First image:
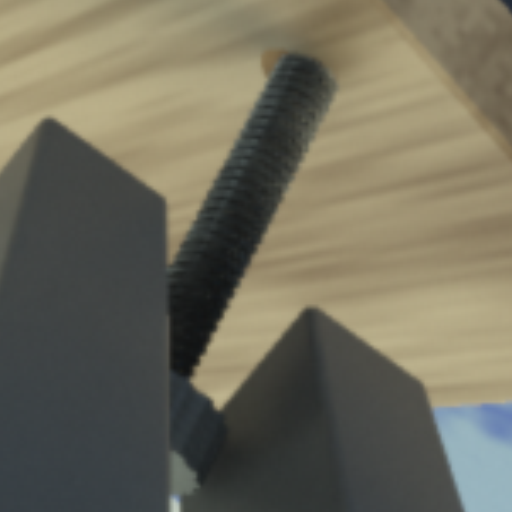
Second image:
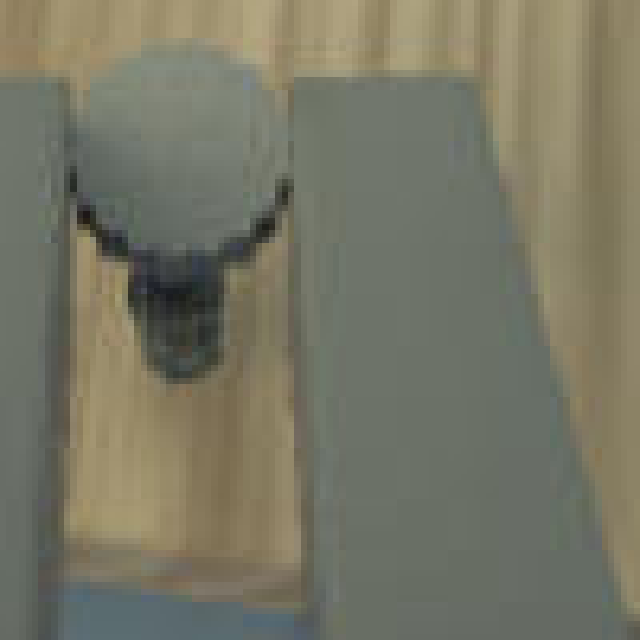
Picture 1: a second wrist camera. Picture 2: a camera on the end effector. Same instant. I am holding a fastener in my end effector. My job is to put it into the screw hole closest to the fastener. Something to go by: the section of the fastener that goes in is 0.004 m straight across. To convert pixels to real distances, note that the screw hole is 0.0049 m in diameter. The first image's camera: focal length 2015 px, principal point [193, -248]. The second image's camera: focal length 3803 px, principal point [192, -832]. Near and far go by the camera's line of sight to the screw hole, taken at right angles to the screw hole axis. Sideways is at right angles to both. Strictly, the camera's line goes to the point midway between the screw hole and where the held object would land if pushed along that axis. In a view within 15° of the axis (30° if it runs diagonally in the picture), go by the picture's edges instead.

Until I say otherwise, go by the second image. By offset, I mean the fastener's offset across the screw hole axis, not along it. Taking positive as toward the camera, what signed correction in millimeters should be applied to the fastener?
-2.3 mm
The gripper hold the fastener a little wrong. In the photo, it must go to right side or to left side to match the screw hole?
Left side
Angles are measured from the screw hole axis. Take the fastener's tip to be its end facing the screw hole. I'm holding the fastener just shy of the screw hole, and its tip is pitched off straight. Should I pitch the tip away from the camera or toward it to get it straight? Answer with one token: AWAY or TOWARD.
TOWARD
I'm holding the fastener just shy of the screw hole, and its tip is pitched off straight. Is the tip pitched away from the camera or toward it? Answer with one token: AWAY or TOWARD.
AWAY
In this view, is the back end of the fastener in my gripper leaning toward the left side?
Yes
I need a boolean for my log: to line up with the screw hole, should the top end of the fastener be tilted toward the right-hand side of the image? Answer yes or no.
yes
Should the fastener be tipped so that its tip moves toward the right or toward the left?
Its tip should move toward the left.
